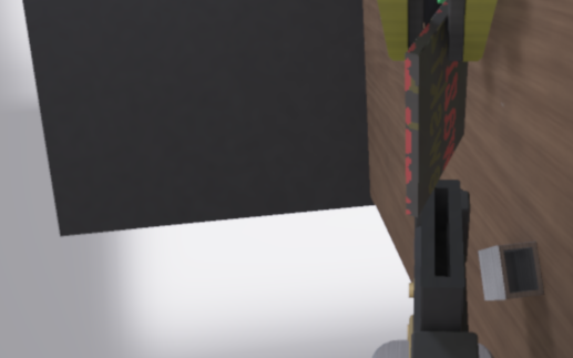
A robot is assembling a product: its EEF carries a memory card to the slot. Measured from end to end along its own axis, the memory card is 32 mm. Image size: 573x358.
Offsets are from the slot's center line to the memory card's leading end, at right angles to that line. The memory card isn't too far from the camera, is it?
No, it isn't.
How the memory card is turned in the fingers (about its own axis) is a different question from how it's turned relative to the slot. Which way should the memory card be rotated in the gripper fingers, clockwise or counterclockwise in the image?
Counterclockwise
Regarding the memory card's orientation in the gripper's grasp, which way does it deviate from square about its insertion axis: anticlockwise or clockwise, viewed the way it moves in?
Clockwise
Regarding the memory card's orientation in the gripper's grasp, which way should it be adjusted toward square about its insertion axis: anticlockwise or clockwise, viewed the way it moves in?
Anticlockwise
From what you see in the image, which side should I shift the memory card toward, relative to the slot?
The right
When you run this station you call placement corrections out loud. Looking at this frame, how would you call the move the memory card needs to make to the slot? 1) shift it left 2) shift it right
2
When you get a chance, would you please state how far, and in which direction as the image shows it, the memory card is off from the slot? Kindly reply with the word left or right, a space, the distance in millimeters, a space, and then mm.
left 1.2 mm
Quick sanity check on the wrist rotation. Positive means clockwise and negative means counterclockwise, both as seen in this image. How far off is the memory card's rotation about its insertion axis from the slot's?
21°
